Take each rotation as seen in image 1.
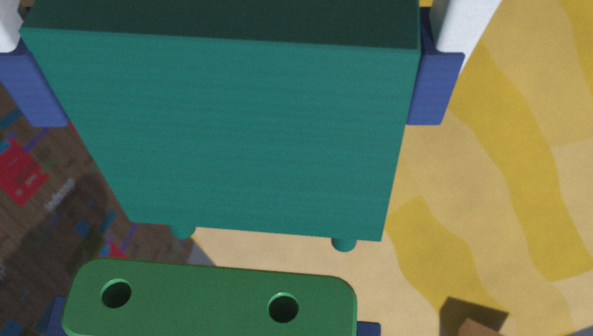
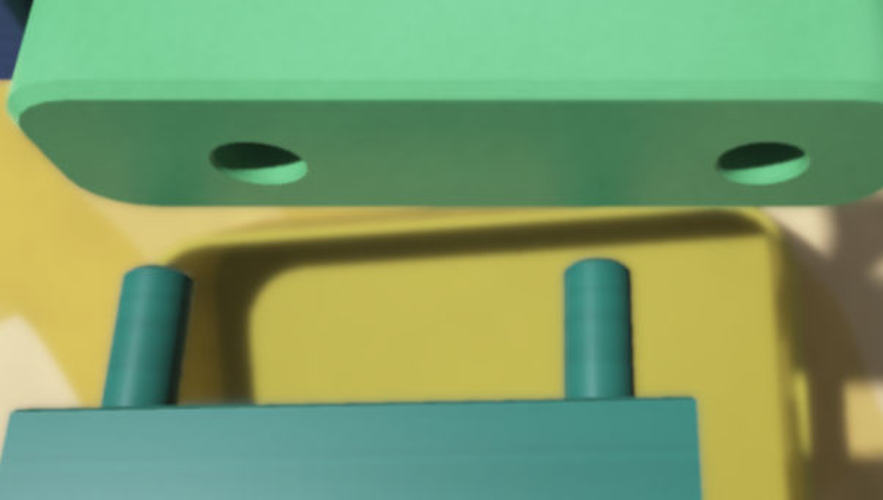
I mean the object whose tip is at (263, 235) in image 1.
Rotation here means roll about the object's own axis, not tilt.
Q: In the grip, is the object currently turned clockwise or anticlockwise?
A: clockwise
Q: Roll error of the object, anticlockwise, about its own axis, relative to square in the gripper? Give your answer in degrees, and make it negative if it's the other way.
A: -6.4
